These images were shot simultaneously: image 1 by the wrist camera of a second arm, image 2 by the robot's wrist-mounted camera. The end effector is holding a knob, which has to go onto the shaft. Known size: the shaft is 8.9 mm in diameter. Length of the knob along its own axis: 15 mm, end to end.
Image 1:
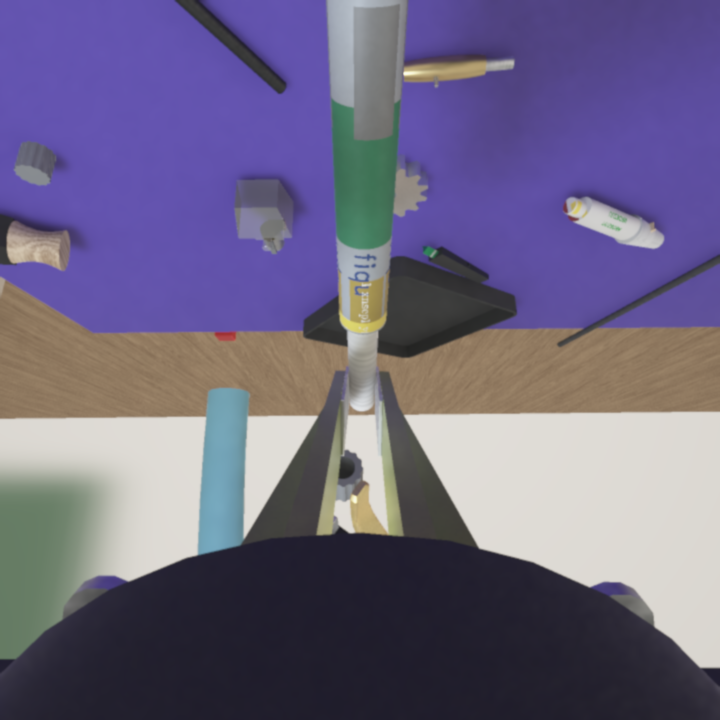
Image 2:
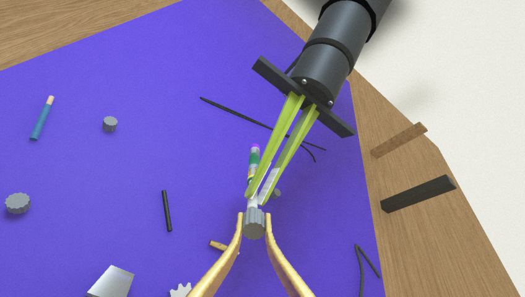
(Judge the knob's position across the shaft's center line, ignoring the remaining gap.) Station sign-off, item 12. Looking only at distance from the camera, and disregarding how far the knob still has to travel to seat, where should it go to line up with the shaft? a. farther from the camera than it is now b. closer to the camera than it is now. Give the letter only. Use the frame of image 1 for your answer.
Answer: a
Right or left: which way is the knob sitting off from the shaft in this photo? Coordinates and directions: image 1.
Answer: left
